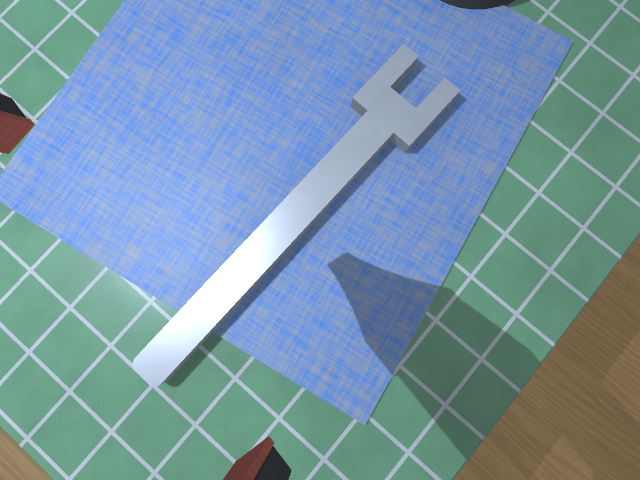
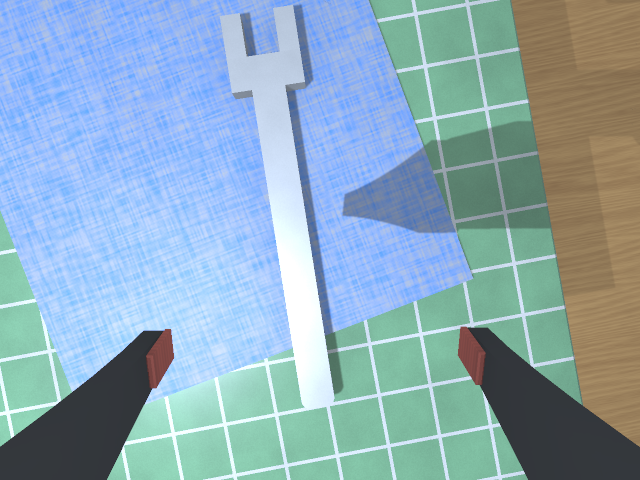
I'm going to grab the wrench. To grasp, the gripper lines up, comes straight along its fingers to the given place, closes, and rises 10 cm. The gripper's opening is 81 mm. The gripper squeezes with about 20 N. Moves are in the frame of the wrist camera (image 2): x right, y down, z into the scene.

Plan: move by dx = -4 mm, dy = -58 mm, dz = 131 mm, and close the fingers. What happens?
It's held firmly, and lifts cleanly.
